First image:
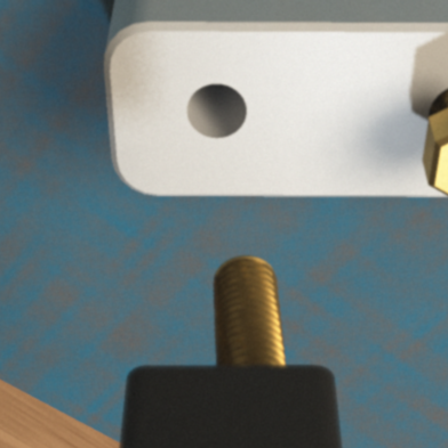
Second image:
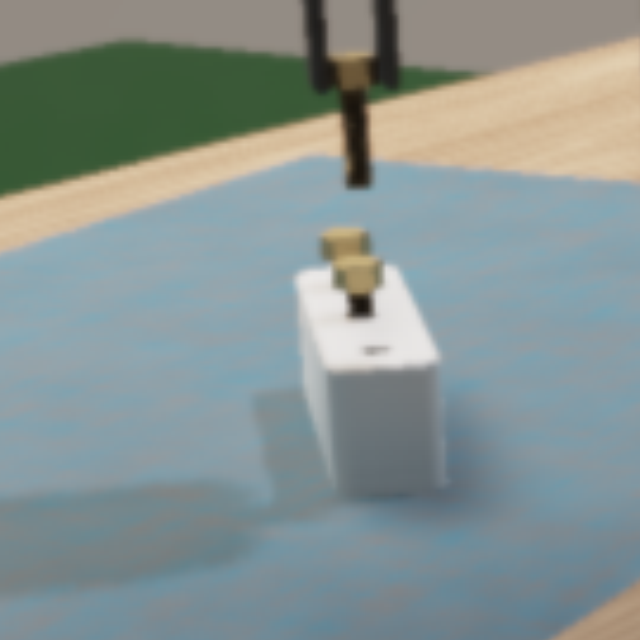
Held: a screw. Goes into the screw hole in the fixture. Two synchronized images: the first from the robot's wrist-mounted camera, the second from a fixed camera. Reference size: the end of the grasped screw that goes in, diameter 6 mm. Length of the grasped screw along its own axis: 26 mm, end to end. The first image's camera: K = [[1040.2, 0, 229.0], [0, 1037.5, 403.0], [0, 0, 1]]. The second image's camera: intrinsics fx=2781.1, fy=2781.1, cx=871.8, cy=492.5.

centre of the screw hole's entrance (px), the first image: (216, 111)
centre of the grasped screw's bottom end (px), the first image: (244, 279)
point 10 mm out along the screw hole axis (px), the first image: (216, 157)
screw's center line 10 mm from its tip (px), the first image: (249, 351)
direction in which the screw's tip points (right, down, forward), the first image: [-0.03, -0.70, 0.71]
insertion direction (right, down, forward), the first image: [0.00, -0.70, 0.71]
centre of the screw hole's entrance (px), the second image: (374, 350)
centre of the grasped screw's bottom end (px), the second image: (359, 187)
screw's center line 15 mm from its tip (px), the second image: (354, 110)
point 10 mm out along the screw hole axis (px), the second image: (371, 301)
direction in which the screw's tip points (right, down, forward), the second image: [0.01, 0.96, 0.28]
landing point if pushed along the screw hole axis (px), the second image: (370, 346)
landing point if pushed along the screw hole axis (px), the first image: (241, 107)
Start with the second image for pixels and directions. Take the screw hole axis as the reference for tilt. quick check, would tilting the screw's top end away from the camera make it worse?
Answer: yes
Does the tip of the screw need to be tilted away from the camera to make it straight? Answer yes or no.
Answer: yes
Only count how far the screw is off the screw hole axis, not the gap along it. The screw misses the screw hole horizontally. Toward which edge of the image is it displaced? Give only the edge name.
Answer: left
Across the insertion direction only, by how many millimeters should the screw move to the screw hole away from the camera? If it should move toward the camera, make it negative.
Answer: -2.8 mm
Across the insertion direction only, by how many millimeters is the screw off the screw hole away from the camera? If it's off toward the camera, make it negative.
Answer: +2.8 mm
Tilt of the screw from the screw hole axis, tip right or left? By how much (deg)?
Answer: 0.1° left
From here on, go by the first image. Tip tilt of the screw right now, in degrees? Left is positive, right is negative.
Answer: +1.9°
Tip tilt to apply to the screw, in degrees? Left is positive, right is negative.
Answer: -1.9°
